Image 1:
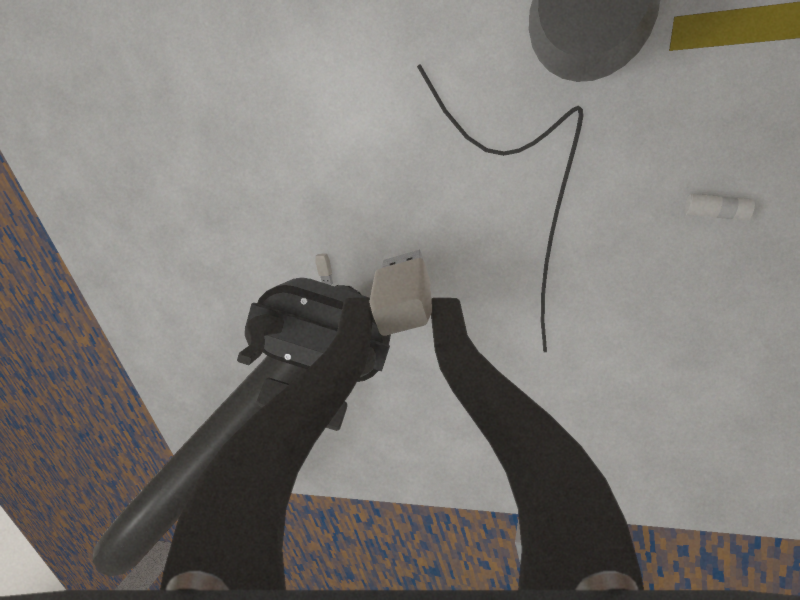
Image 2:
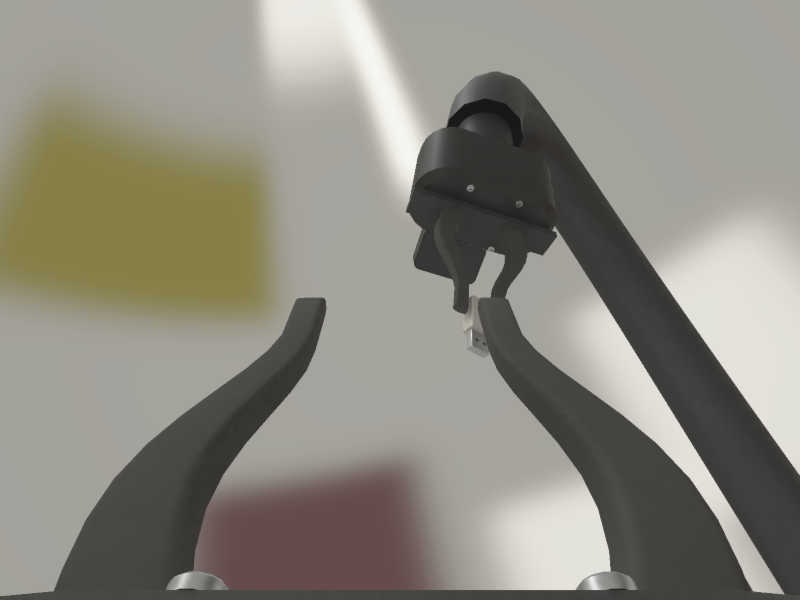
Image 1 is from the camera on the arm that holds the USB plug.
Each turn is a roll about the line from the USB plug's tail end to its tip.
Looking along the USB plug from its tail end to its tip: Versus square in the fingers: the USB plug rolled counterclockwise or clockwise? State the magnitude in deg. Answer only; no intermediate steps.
Counterclockwise, 17.3°
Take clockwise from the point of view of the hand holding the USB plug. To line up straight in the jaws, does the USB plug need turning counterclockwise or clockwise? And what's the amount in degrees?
Clockwise, 17.3°
